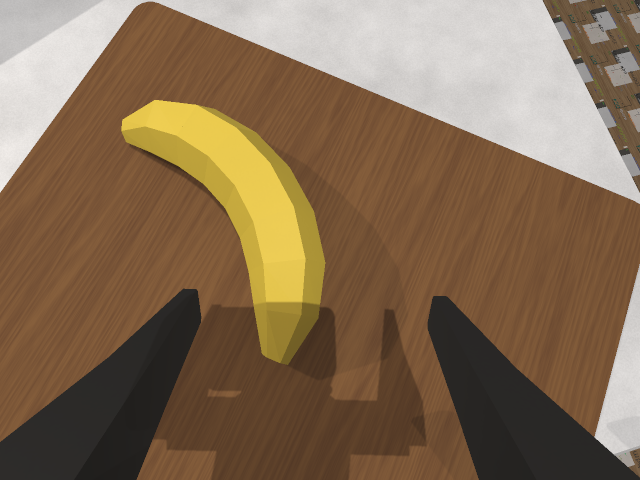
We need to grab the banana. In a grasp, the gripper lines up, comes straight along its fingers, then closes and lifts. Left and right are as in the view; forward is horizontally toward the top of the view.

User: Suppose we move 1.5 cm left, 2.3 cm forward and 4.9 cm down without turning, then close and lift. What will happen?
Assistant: It's held firmly, and lifts cleanly.

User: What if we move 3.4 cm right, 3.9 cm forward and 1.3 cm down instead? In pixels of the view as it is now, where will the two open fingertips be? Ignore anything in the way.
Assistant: [306, 203] and [500, 209]

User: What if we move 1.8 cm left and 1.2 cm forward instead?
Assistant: [146, 266] and [372, 272]

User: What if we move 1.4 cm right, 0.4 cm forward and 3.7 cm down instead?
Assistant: [260, 299] and [435, 304]

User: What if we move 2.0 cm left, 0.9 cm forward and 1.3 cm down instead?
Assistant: [157, 281] and [362, 287]

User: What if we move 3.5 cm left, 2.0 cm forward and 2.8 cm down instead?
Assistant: [140, 258] and [322, 264]

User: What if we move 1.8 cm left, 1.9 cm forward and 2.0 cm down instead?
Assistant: [173, 257] and [365, 263]
